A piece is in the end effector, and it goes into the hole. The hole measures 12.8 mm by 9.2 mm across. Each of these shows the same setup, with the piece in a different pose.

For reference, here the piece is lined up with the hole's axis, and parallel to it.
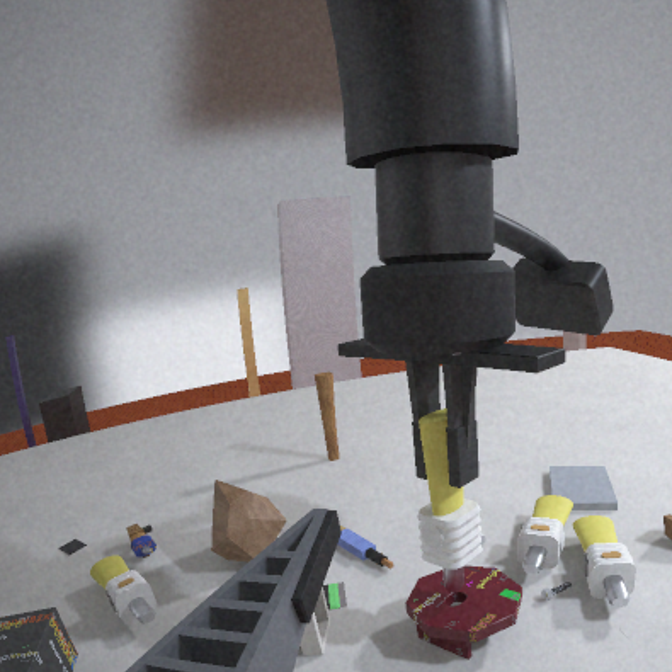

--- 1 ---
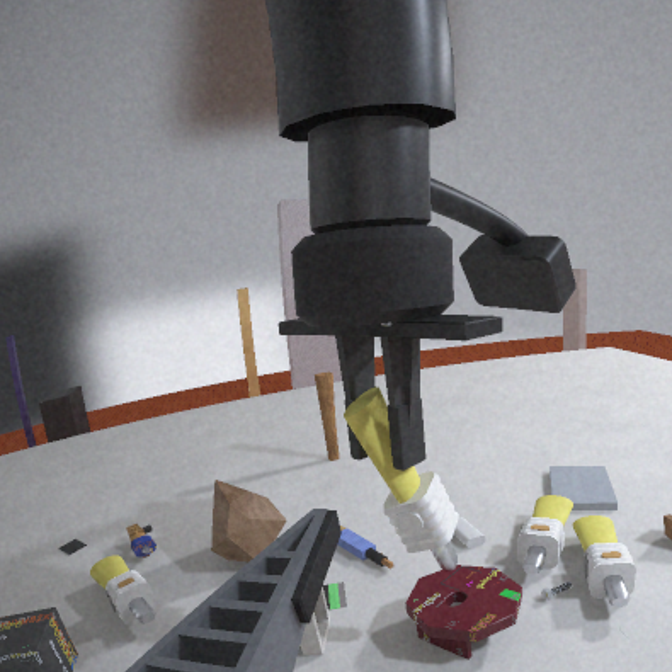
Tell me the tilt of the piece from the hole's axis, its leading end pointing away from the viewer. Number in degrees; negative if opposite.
5
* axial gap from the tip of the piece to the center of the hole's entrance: 24.0 mm

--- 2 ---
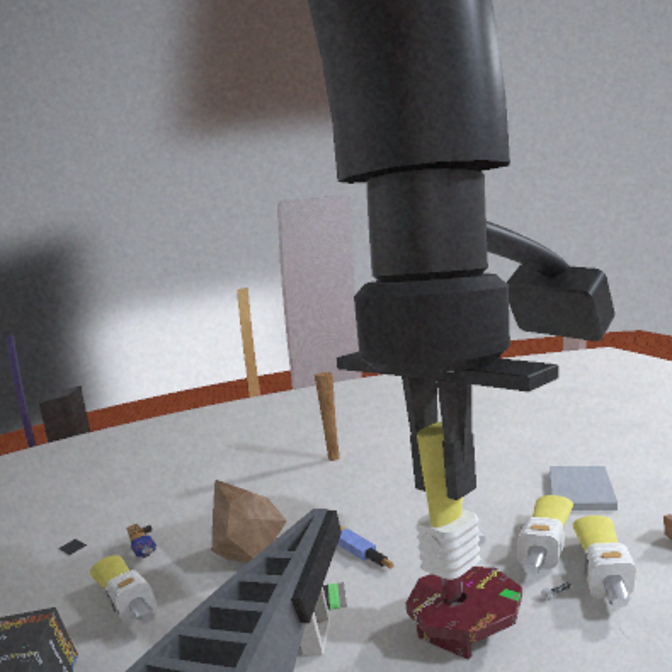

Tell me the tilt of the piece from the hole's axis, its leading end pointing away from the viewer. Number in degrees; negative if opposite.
0
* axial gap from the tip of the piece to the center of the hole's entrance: 0.1 mm

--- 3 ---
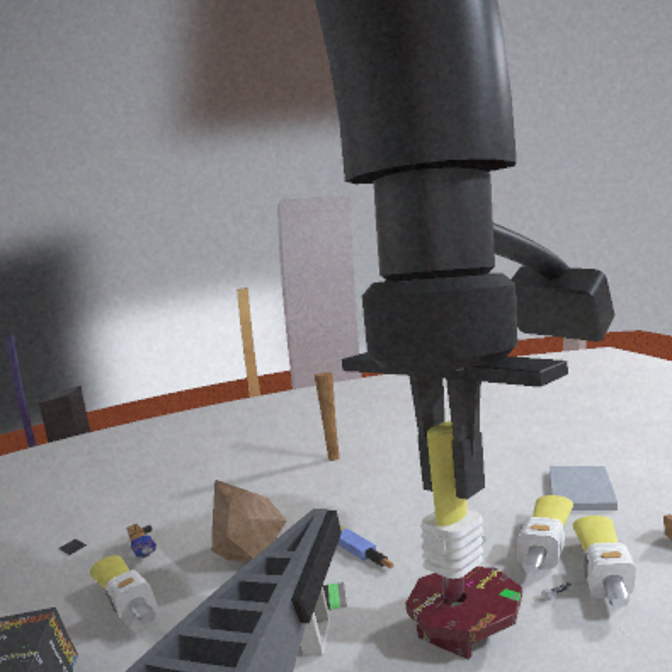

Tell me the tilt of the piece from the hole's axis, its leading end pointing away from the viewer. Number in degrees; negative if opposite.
0
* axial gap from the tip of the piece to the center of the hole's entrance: 0.3 mm

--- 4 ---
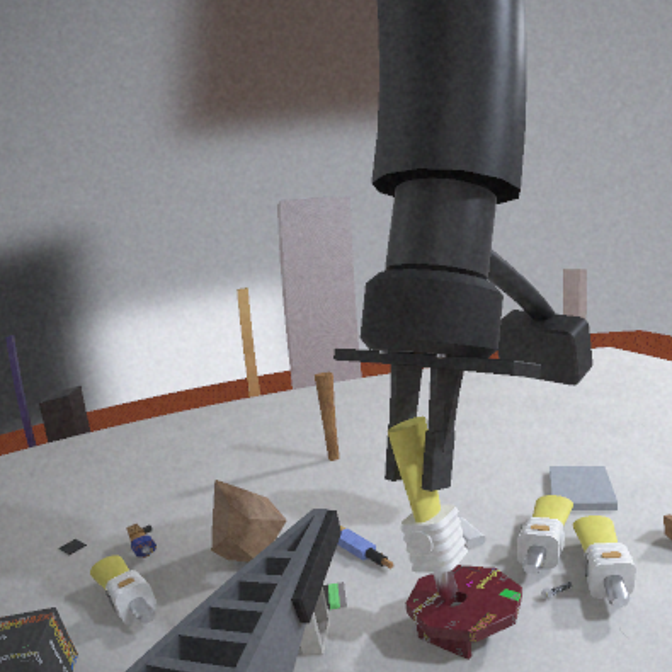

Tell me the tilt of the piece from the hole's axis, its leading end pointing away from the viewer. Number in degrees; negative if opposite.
-6
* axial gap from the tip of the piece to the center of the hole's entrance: 1.8 mm

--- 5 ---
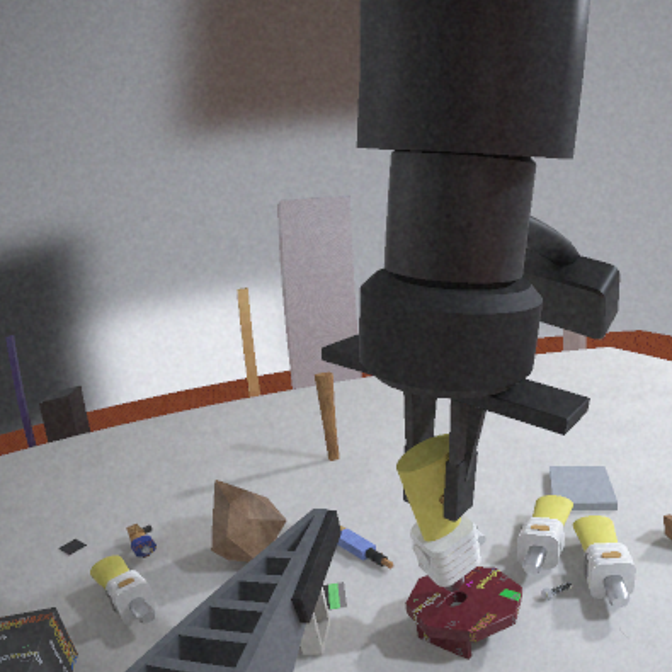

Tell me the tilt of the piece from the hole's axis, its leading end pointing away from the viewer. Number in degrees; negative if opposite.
21
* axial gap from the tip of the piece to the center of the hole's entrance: 6.9 mm

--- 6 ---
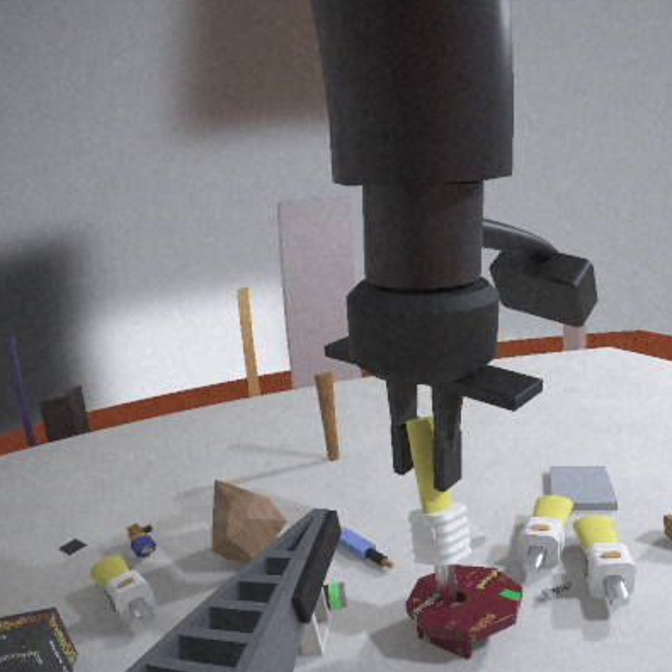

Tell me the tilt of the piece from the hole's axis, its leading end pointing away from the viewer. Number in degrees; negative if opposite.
-12
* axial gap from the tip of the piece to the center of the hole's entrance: 1.2 mm

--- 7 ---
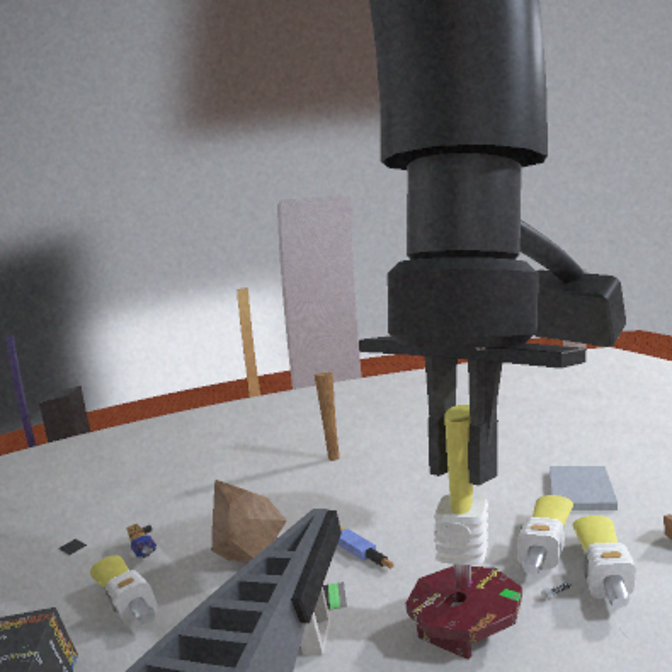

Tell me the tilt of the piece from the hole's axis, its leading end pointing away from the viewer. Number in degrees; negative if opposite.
0
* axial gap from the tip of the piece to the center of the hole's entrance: 6.5 mm
